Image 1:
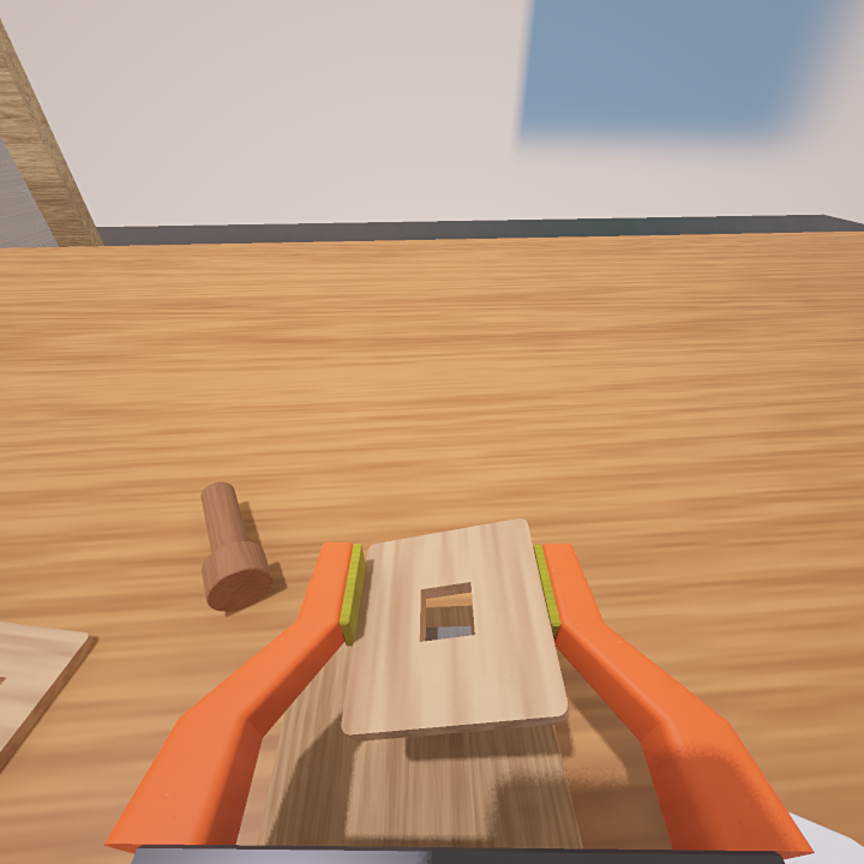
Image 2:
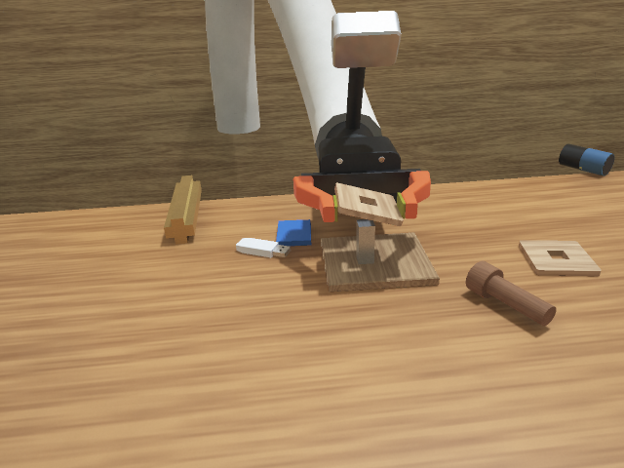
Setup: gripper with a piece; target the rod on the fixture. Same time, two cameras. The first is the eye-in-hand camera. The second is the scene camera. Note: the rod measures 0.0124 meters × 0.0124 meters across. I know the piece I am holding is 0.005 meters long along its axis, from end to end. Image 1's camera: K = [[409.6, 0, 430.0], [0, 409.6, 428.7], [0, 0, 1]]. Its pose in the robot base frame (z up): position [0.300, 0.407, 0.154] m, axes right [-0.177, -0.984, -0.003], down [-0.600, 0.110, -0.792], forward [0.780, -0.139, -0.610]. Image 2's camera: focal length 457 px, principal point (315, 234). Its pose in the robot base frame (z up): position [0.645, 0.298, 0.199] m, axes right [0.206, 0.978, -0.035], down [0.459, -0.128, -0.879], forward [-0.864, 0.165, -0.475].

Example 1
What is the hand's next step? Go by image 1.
Tilt the piece's top 16 deg right and 2 deg to the far side, pivoting on its lower end. Turn it 2 deg counterclockwise, as seen from its top. Shift the piece 0.8 mm to the near side. Then slide it straight on.

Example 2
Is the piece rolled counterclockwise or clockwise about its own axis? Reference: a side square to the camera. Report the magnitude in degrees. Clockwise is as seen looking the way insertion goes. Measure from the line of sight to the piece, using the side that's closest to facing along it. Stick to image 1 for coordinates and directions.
25 deg clockwise
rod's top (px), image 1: (450, 649)
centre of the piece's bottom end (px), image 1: (451, 620)
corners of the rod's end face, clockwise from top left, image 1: (426, 627), (470, 626), (476, 674), (427, 676)
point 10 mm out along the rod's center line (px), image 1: (451, 631)
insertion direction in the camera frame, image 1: [0.00, 0.79, 0.61]
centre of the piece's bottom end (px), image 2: (366, 206)
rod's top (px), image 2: (365, 222)
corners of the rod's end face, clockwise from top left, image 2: (356, 219), (372, 218), (375, 226), (358, 227)
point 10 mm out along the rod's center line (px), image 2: (365, 210)
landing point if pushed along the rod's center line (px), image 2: (365, 223)
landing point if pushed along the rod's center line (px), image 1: (449, 646)

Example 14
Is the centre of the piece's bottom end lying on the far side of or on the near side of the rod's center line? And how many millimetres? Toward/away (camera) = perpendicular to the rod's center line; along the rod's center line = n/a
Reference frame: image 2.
0.8 mm to the near side

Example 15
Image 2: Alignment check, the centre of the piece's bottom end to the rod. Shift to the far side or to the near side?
far side
